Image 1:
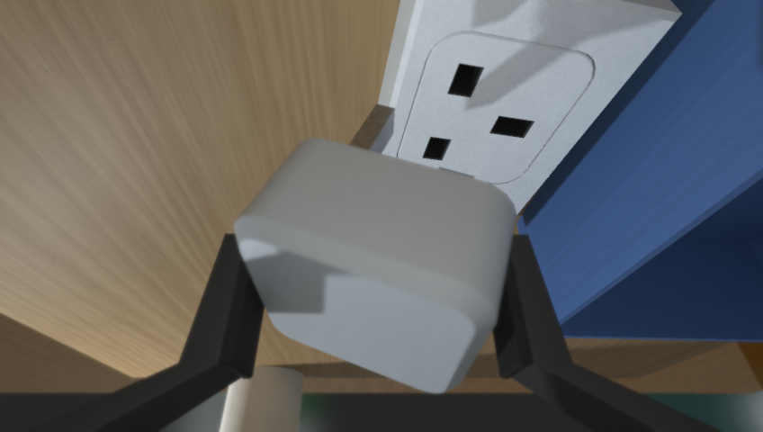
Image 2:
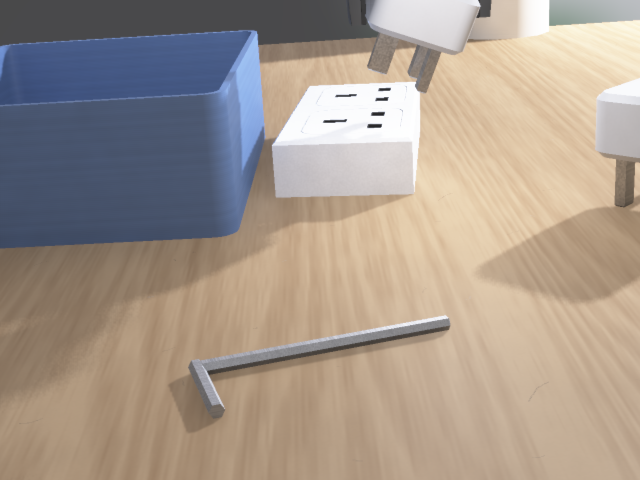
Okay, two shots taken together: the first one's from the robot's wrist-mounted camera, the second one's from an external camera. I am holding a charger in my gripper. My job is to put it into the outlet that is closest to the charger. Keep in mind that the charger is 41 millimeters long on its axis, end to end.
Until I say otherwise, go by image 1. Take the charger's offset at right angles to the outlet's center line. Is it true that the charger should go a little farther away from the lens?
Yes
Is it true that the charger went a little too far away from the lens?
No
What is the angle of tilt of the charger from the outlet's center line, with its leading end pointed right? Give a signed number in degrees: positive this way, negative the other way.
19
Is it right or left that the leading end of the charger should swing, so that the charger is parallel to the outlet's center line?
left
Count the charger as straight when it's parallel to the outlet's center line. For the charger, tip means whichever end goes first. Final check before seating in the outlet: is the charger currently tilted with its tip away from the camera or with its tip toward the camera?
It is tilted with its tip 11° away from the camera.
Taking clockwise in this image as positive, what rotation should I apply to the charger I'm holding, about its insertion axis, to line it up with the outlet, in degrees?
+10°
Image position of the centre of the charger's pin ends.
(423, 168)
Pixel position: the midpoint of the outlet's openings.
(484, 123)
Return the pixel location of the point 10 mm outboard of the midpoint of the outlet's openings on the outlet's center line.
(491, 151)
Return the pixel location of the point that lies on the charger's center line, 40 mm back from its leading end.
(354, 323)
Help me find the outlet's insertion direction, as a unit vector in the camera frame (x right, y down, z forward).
[-0.01, -0.81, 0.58]
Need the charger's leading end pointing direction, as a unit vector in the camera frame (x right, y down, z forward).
[0.35, -0.71, 0.61]
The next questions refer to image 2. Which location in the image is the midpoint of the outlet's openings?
(353, 120)
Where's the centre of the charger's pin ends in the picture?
(393, 76)
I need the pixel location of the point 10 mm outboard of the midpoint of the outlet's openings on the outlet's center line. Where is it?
(351, 96)
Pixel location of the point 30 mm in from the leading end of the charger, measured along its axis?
(419, 4)
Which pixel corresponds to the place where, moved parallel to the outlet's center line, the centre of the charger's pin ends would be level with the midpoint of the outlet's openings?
(395, 118)
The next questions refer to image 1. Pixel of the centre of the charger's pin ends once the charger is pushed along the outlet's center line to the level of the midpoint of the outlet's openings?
(418, 118)
